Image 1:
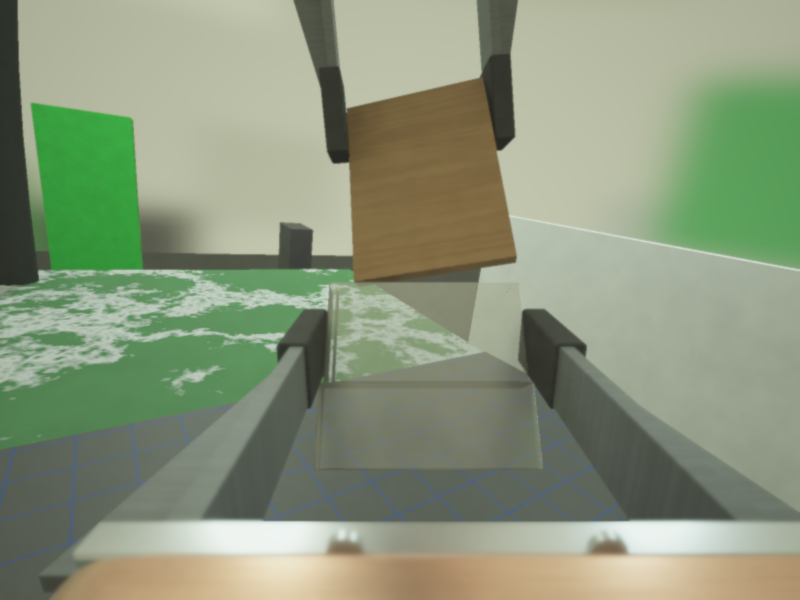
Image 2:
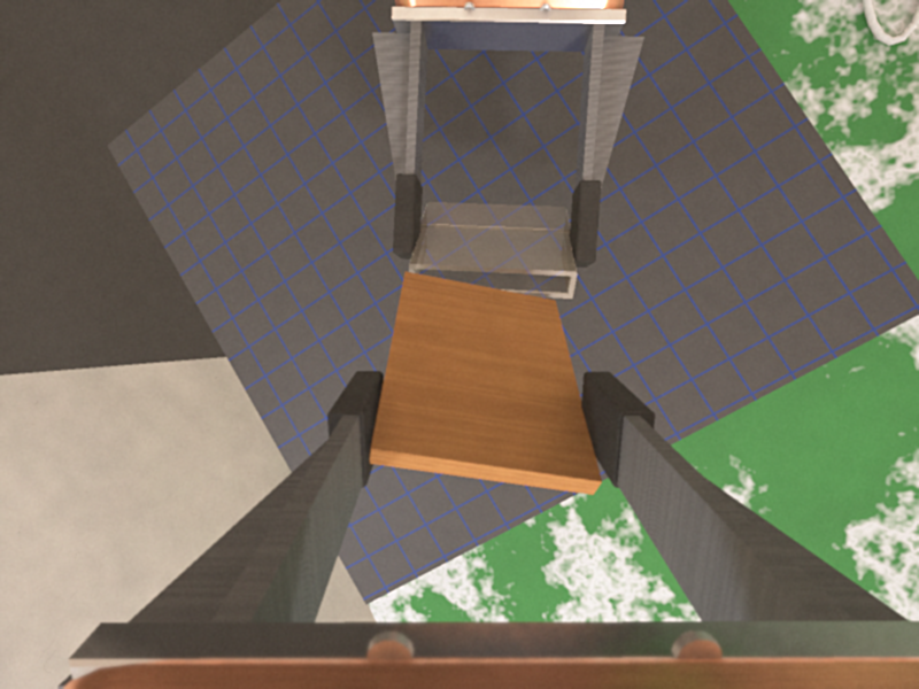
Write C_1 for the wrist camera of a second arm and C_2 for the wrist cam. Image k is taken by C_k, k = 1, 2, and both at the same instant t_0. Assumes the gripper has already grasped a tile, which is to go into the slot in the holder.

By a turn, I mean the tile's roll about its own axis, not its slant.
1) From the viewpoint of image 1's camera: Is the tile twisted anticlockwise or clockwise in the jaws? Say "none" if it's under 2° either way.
Anticlockwise

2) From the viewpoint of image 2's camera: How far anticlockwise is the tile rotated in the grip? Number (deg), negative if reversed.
-12

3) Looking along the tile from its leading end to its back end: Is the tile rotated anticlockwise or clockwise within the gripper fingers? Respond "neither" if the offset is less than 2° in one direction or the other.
Anticlockwise

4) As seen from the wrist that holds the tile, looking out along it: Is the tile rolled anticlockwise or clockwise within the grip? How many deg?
12° clockwise
